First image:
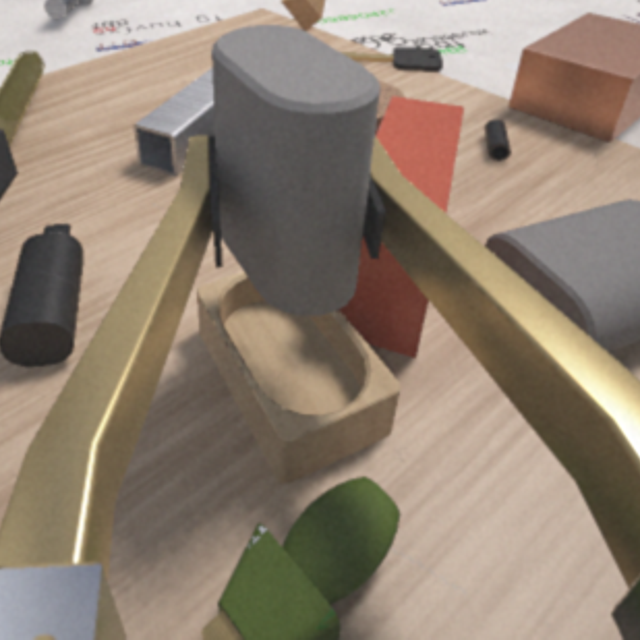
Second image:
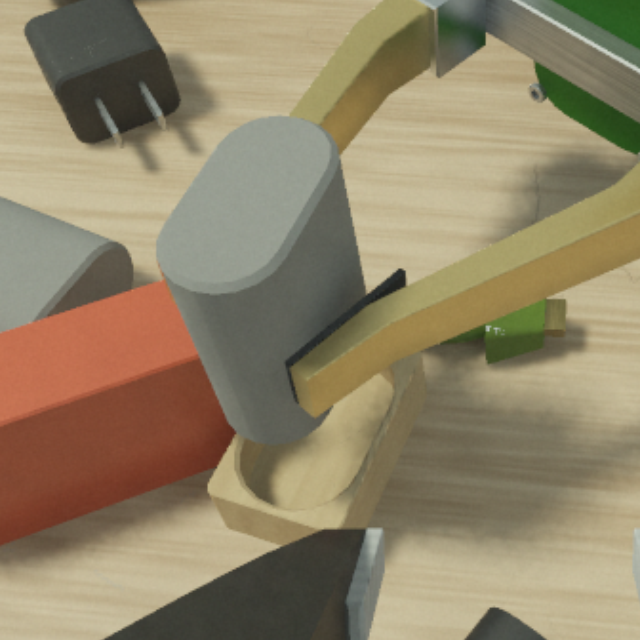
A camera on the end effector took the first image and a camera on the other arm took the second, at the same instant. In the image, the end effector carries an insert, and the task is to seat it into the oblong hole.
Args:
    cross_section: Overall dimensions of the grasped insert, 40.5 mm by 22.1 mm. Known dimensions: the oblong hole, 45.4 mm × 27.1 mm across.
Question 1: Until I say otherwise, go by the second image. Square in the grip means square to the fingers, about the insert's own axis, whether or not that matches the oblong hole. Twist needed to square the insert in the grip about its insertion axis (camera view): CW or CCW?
CW
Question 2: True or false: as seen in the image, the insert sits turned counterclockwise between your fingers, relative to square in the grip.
True
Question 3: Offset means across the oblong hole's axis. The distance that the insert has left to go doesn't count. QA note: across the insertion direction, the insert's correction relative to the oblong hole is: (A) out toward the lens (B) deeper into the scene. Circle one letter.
B
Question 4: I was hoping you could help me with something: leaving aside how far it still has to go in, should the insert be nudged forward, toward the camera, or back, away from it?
back
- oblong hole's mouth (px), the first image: (288, 332)
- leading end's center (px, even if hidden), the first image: (283, 255)
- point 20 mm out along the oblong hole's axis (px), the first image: (291, 274)
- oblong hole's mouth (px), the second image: (318, 417)
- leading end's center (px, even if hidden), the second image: (300, 363)
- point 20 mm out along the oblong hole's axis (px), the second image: (302, 367)
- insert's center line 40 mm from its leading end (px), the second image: (260, 232)
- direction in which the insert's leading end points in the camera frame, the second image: [0.01, 0.54, 0.84]
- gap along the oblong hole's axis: 25 mm
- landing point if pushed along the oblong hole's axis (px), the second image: (319, 426)
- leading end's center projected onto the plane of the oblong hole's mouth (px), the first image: (280, 328)
